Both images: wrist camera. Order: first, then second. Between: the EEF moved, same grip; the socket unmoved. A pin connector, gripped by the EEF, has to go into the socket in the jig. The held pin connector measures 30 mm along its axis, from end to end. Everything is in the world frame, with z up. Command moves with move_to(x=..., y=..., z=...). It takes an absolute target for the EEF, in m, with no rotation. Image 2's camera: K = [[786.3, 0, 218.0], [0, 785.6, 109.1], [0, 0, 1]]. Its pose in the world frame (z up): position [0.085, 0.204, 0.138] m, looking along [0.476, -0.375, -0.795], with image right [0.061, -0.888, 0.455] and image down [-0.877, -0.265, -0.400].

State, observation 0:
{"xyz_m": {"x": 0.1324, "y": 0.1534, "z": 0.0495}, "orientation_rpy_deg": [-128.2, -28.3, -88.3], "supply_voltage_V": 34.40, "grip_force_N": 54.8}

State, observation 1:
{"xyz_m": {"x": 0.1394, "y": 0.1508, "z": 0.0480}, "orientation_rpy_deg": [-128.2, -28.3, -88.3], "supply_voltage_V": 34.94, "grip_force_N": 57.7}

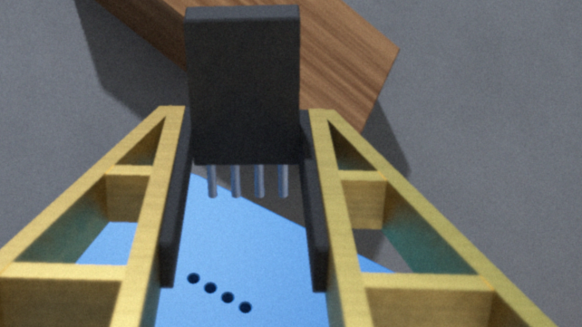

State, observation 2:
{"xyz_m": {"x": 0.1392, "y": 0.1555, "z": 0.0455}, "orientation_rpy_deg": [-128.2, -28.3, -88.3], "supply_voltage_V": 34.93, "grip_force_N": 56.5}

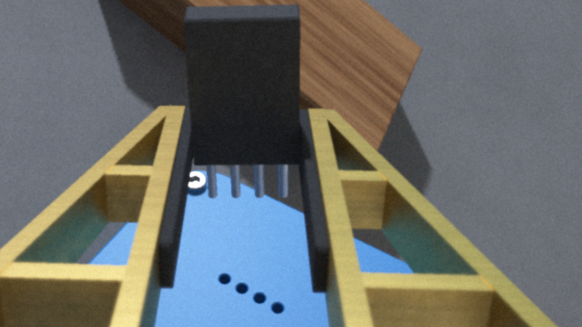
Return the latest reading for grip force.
56.5 N
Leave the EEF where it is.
move_to(x=0.1392, y=0.1555, z=0.0455)
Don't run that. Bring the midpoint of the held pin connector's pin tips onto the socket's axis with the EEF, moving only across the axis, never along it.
move_to(x=0.1377, y=0.1549, z=0.0464)
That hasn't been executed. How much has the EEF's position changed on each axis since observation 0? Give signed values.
{"x": 0.0068, "y": 0.0021, "z": -0.0040}
